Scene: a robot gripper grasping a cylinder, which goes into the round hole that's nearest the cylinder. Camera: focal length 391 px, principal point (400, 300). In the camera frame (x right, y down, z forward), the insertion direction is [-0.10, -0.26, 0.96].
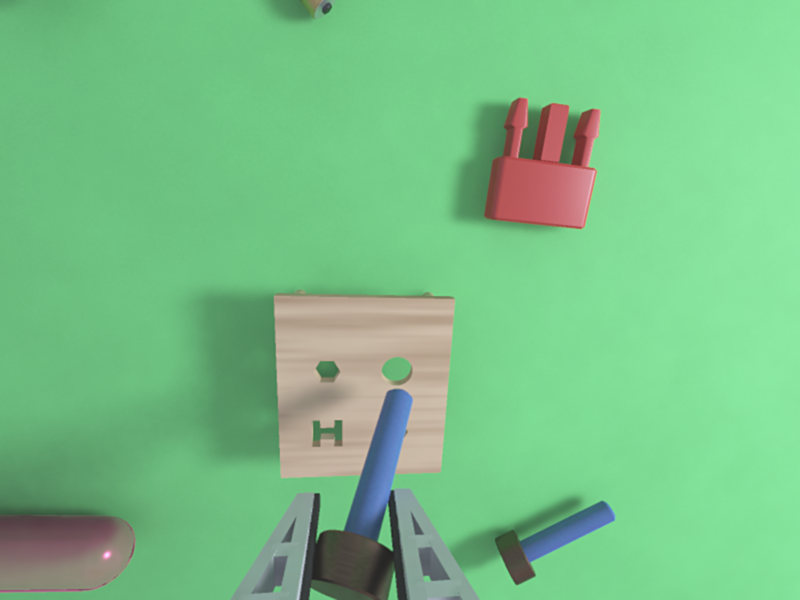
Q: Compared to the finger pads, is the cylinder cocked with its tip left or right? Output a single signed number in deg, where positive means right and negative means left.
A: 18
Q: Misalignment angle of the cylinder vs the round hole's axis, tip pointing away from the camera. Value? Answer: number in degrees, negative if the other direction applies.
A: -25
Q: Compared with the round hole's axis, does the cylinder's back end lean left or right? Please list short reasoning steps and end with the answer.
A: Tip at (400, 394)
50 mm back along its center line: (352, 564)
If it were straight, that would be at (424, 509)
The difference has a component of 89.0 px left
At about 4.39 px/mm, that's 89.0 / 4.39 = 20.3 mm
Its back end leans asin(20.3 / 50) = 24° that way, so its tip points right
Answer: Left
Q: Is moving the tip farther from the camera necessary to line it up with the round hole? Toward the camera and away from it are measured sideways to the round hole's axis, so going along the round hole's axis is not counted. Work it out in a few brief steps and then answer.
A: Tip at (400, 394), round hole at (397, 371)
Gap along the axis ≈ 12.7 mm
Pushed straight in, it lands at (396, 377)
Its miss has a component of 5.9 px farther from the camera
Scale that way ≈ 2.48 px/mm
Offset = 5.9 / 2.48 = 2.4 mm
Answer: No
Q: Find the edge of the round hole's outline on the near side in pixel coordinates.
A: (394, 357)
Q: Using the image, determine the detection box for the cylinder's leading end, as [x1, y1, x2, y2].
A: [390, 388, 410, 400]
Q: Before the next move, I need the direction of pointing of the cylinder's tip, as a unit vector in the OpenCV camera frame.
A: [0.23, -0.66, 0.71]
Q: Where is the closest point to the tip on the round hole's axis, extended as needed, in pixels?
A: (400, 387)
